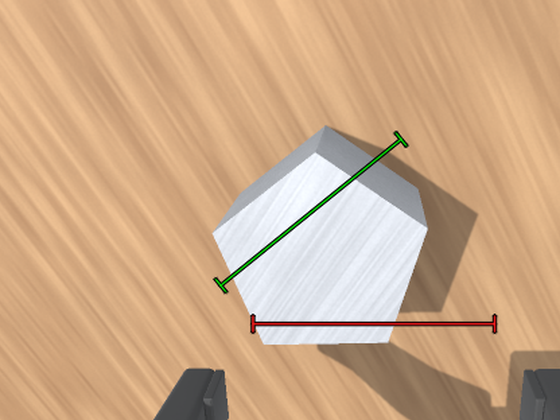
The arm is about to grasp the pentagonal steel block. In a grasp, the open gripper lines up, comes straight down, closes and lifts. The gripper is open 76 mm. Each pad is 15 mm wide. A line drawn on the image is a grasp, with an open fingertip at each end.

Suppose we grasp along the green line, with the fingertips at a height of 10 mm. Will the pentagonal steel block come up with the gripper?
Yes.
